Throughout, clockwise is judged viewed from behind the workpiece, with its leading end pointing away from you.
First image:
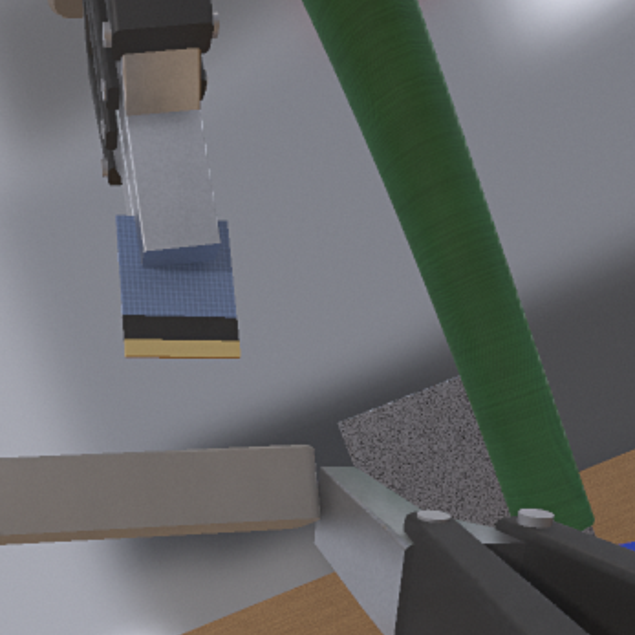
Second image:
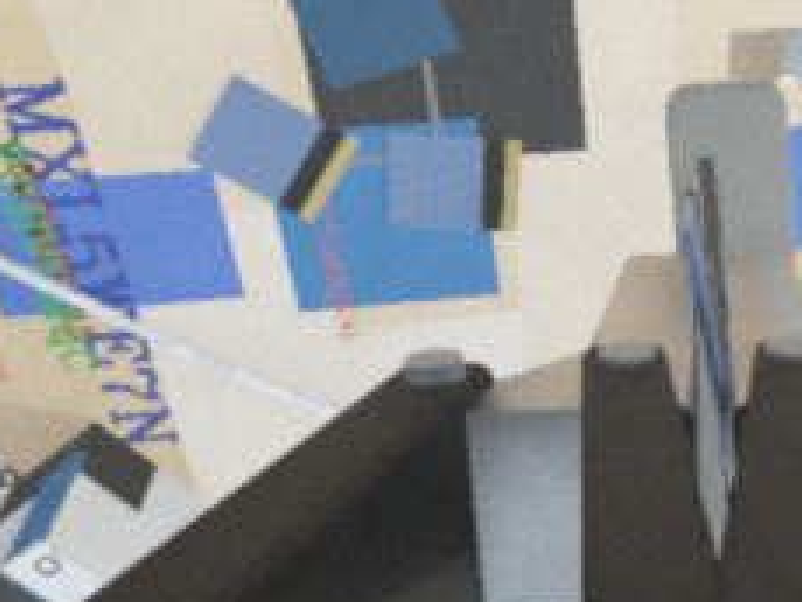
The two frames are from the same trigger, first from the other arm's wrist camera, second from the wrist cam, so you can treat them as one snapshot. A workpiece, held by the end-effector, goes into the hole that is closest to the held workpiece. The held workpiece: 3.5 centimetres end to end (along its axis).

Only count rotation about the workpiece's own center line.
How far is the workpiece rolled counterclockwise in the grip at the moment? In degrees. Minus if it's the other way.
8
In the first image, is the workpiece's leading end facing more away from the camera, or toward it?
toward
